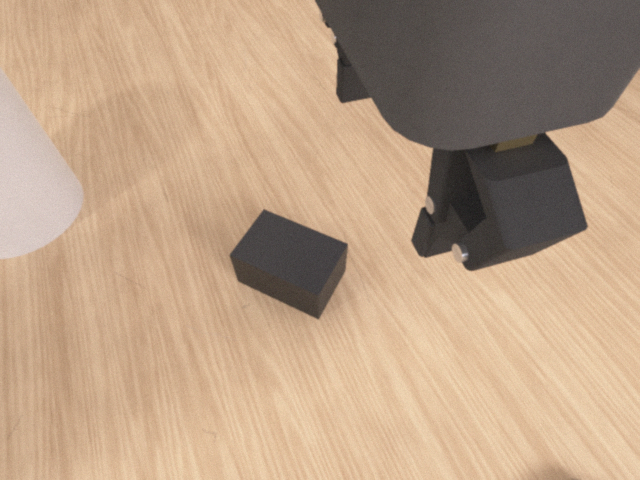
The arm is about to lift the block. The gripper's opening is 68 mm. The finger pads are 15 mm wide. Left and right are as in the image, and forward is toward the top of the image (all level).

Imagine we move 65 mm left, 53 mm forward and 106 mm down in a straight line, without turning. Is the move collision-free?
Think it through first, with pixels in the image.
Path of the gripper's tip: [394, 158] to [259, 220]
Height above the table: 111 mm to 5 mm
After 105 mm, a finger hits the block at [311, 265].
Answer: No
